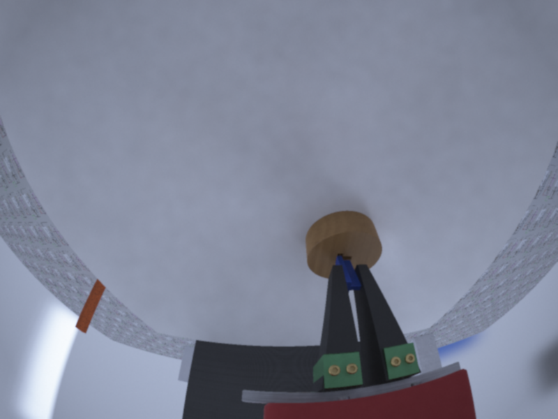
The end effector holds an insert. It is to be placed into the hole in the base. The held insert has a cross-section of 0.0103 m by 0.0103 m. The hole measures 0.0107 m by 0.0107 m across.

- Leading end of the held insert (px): [342, 262]
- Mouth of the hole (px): [344, 258]
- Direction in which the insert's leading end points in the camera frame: [0.02, -0.35, 0.94]
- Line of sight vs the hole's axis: 54°
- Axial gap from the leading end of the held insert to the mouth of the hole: 2 mm
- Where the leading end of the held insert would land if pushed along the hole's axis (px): [342, 260]
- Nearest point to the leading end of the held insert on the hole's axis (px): [344, 260]
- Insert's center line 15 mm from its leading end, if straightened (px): [346, 279]
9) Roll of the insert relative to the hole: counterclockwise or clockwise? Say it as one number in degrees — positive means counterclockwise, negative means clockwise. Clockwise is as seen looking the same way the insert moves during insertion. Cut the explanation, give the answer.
-3
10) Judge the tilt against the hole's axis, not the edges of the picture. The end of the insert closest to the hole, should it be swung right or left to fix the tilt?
It should be swung right.
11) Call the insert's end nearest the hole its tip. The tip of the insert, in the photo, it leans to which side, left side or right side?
left
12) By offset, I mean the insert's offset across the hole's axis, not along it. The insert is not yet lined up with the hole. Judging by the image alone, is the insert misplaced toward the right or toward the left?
Toward the left
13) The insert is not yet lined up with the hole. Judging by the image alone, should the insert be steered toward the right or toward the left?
Toward the right
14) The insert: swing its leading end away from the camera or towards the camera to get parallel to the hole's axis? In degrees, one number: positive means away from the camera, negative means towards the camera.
-18
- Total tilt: 19°
